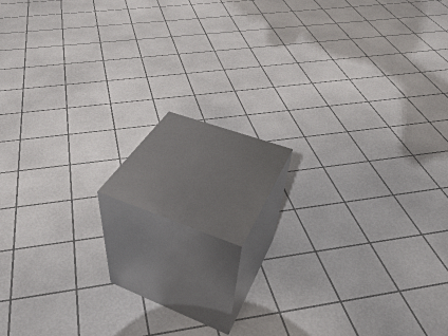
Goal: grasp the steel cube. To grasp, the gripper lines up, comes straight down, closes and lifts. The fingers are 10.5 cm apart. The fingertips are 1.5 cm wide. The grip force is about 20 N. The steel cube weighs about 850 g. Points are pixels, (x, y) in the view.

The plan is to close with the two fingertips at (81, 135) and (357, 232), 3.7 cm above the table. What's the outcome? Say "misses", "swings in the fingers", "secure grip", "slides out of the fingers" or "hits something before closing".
secure grip
